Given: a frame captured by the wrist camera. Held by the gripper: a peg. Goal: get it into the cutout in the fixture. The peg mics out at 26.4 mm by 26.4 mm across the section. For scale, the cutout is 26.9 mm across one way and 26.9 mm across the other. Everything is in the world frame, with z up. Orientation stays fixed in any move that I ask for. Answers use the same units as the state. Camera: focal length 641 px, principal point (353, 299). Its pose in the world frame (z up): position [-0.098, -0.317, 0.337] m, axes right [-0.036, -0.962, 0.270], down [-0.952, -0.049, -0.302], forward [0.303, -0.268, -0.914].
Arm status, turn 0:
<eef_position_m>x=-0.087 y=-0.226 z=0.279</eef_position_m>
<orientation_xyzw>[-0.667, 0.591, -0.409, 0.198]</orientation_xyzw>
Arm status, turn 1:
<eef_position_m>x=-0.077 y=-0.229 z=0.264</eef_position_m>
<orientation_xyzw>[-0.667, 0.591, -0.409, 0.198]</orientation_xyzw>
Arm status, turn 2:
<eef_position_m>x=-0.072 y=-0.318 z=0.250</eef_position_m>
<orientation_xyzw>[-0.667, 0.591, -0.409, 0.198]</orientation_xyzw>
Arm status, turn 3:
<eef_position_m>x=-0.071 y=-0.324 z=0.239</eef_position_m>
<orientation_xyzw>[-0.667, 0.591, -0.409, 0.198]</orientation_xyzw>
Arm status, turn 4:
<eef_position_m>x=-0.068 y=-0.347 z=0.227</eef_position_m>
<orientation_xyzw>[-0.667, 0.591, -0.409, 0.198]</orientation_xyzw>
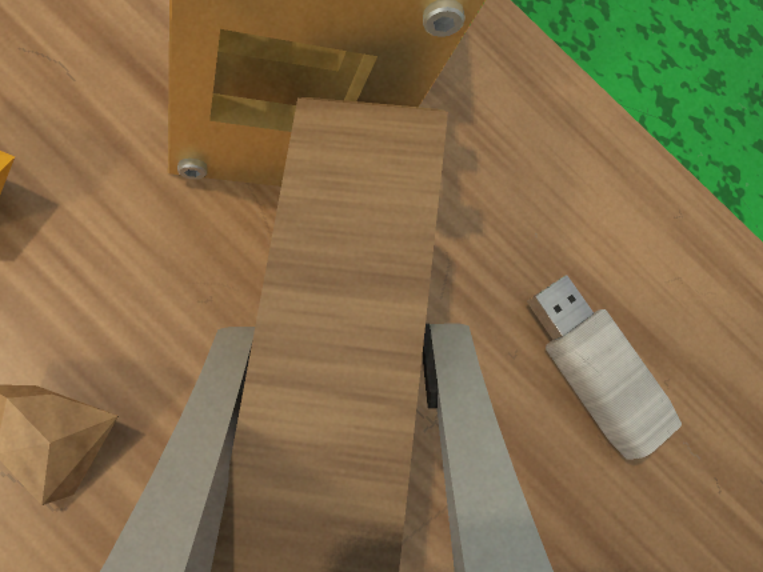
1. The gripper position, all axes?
x=-0.068 y=-0.347 z=0.227

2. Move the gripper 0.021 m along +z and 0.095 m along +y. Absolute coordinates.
x=-0.068 y=-0.252 z=0.248

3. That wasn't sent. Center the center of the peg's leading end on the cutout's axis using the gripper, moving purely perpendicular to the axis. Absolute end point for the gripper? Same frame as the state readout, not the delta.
x=-0.068 y=-0.330 z=0.229

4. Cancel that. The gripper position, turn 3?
x=-0.071 y=-0.324 z=0.239
